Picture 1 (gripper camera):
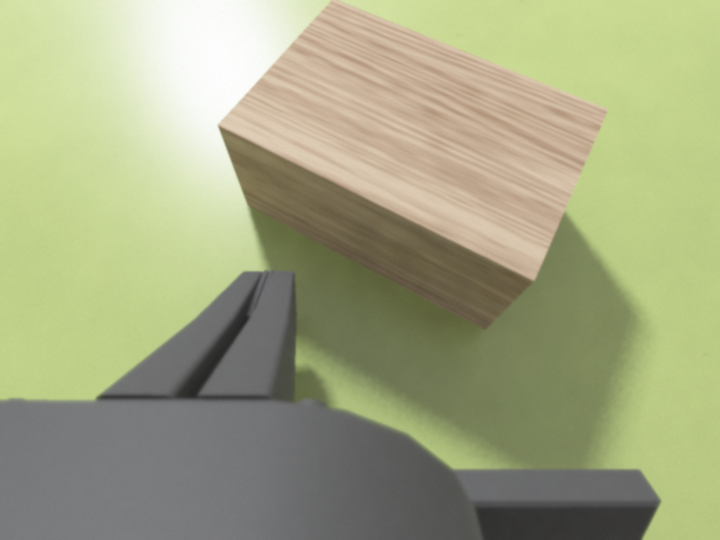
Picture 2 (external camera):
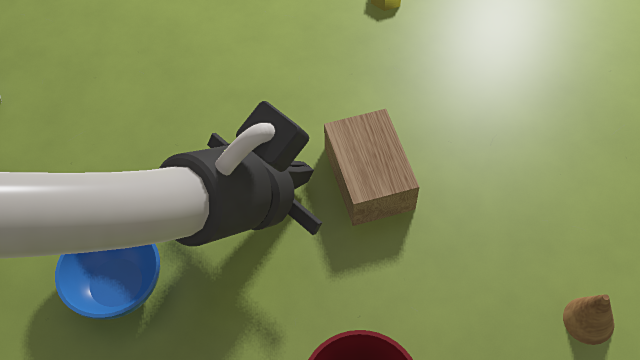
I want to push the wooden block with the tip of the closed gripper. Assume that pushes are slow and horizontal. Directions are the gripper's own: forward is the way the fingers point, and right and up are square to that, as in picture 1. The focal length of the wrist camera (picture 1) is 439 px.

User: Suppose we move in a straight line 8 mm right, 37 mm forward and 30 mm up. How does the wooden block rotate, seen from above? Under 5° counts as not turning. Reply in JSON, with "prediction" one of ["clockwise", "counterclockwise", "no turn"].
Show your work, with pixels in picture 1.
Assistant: The push goes from [270, 292] to [308, 153].
In picture 1, it goes mostly up.
The center of mass is at [408, 162]. Projected to the push's height, it's at [406, 170].
The push's line passes left of the center of mass.
Pushing up, left of the center of mass, turns it clockwise.
Answer: {"prediction": "clockwise"}
